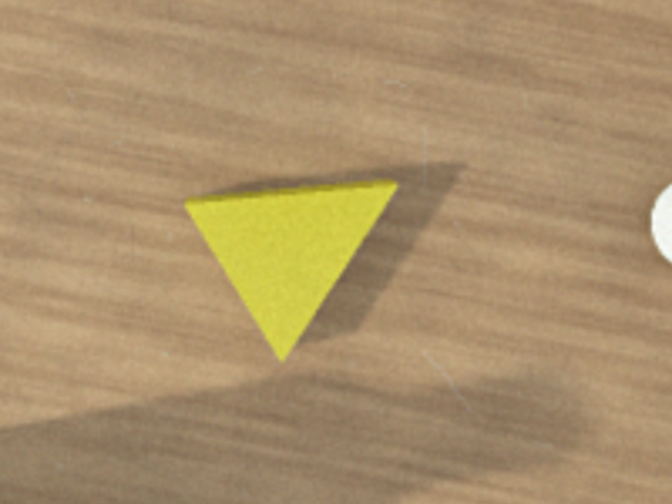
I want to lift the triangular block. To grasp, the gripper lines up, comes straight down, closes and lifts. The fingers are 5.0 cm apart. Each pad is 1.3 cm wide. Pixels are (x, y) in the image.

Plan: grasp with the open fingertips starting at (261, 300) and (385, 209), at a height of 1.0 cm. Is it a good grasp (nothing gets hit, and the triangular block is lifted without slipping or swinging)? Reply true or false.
false
